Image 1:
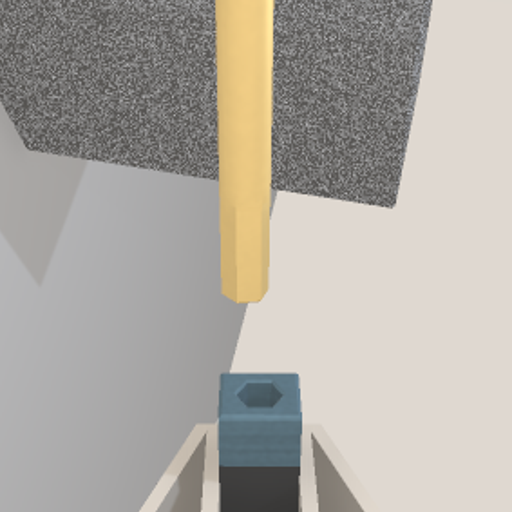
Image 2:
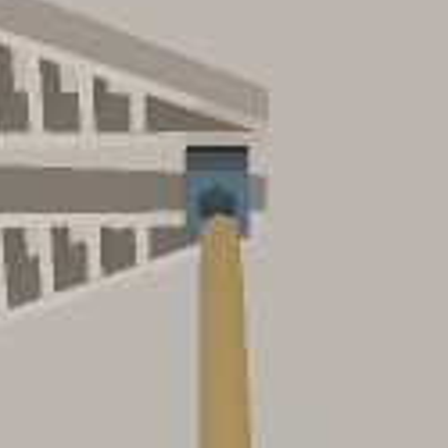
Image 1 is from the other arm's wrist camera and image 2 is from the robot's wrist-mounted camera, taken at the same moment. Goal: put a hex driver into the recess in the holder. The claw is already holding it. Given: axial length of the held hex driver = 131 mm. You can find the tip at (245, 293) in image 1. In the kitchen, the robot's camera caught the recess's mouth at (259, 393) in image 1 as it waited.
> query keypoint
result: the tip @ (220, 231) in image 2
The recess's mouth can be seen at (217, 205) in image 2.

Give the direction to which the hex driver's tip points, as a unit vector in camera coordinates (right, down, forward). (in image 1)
[0.00, 0.85, 0.53]
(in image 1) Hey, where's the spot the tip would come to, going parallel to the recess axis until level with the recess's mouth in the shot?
(245, 390)
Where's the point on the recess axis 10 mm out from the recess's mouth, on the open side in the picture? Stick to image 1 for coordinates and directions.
(260, 310)
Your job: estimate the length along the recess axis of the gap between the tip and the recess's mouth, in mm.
11.6 mm
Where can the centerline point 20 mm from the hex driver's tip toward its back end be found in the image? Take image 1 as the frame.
(244, 84)
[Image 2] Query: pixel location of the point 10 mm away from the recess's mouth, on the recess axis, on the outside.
(216, 238)
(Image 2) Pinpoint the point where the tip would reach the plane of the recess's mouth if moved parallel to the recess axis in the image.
(220, 193)
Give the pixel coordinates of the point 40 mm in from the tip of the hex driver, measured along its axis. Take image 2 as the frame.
(223, 397)
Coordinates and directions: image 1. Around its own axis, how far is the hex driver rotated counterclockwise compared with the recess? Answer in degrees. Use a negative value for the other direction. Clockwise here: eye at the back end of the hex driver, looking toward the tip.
11
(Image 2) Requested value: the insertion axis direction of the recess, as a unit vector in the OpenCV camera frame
[0.00, -0.58, 0.81]
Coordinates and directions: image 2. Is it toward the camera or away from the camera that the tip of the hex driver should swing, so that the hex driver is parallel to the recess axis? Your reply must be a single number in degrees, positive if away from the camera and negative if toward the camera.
0
